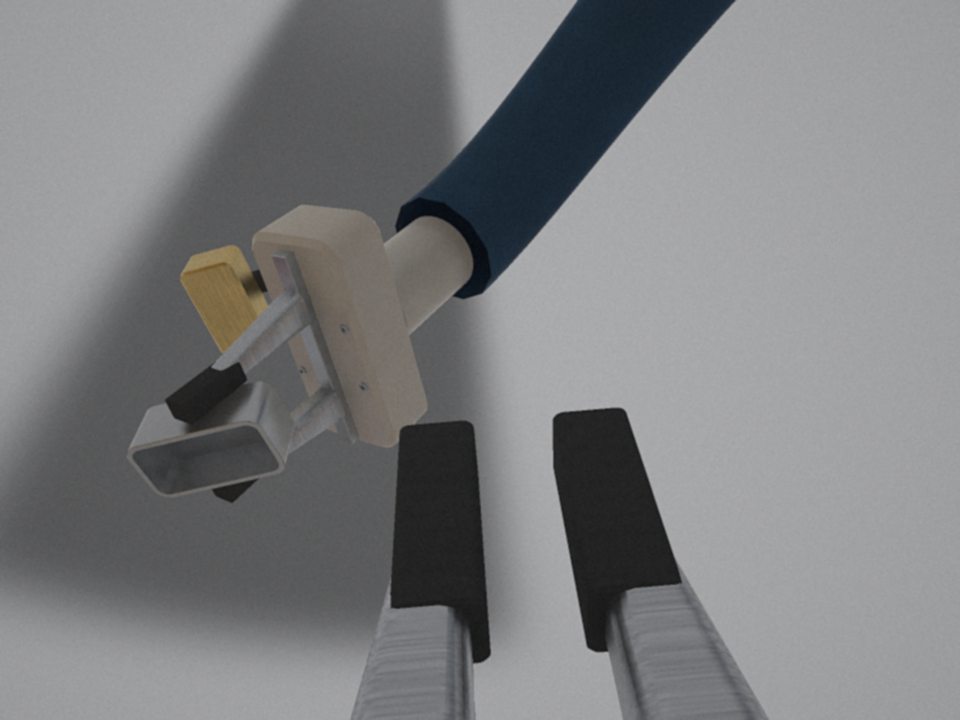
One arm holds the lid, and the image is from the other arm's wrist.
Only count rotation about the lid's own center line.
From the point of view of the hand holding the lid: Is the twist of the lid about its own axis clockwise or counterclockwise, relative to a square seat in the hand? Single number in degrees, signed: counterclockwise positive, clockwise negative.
-5.6

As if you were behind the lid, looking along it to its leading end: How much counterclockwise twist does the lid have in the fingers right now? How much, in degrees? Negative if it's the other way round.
-5.6

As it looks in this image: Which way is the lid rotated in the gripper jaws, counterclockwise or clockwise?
Counterclockwise
